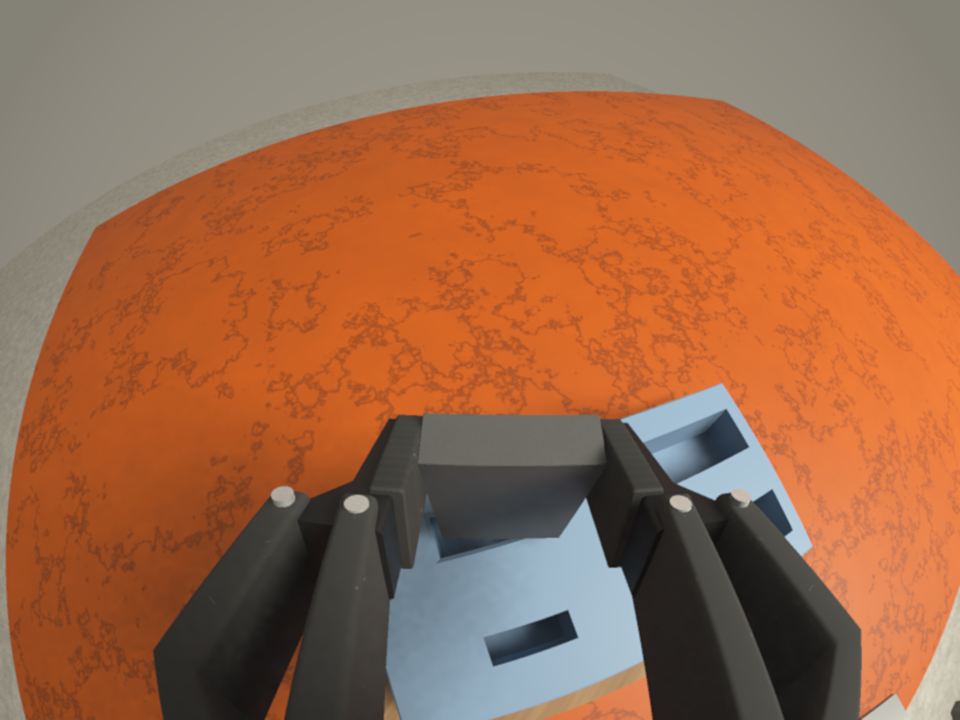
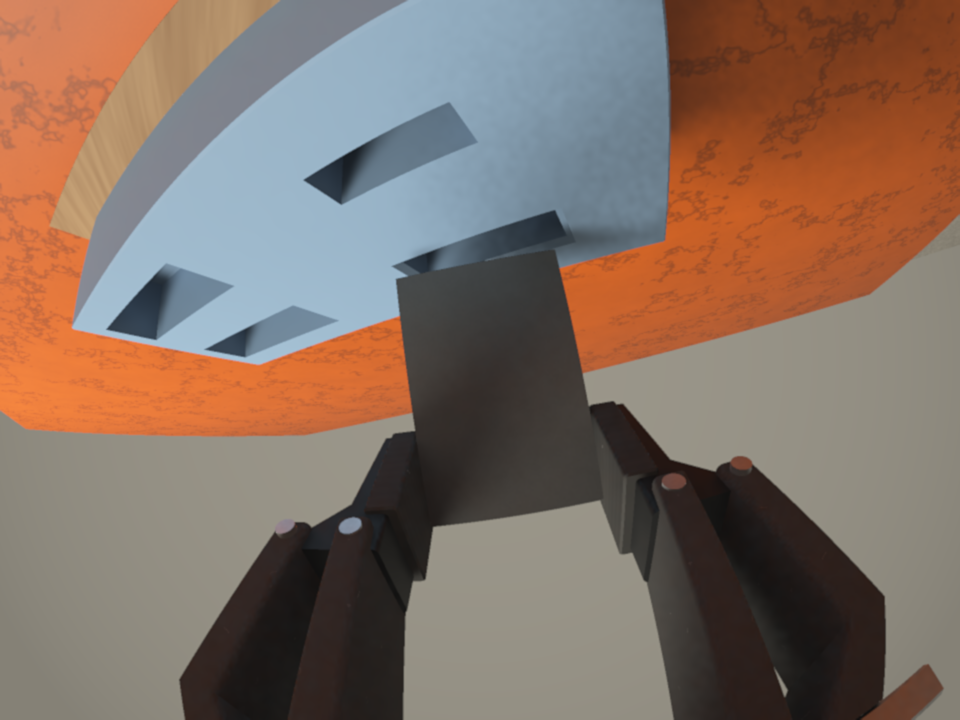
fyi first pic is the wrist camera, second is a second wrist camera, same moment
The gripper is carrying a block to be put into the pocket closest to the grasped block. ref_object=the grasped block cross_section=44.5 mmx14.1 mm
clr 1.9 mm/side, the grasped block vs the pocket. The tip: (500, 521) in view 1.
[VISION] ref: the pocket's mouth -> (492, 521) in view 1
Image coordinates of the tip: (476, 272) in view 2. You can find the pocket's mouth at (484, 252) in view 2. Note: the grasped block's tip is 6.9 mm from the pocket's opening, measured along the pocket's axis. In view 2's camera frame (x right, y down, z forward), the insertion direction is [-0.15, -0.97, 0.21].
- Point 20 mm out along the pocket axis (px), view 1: (494, 508)
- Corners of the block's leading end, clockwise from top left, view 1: (444, 503), (556, 504), (558, 537), (442, 537)
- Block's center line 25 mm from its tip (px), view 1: (504, 500)
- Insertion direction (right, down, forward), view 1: [-0.01, 0.61, 0.79]
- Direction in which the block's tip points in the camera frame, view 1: [0.00, 0.65, 0.76]
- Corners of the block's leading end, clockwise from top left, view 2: (395, 278), (554, 248), (550, 268), (408, 294)
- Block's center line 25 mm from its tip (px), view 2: (491, 356)
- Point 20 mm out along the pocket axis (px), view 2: (495, 314)
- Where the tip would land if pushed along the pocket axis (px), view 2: (473, 251)
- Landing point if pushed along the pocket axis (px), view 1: (499, 525)

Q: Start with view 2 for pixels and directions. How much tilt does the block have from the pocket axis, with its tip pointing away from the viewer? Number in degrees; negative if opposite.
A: -2.5

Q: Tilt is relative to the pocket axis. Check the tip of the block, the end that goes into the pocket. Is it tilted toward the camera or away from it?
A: Toward the camera

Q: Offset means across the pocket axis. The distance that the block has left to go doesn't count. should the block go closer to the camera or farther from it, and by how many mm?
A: farther from the camera, 1.7 mm

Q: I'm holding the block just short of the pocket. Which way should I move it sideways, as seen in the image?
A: Right.

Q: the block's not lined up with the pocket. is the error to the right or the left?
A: to the left

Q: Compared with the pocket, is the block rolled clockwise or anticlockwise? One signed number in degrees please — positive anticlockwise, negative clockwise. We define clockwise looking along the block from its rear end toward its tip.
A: -17.6

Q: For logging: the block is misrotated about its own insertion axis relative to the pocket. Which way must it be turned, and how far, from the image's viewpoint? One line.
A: counterclockwise 17.6 degrees

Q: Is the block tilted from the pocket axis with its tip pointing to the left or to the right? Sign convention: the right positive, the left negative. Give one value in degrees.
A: -0.7

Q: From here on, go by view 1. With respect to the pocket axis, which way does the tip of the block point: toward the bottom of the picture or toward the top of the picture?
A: Down

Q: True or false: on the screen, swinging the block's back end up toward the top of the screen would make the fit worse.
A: True
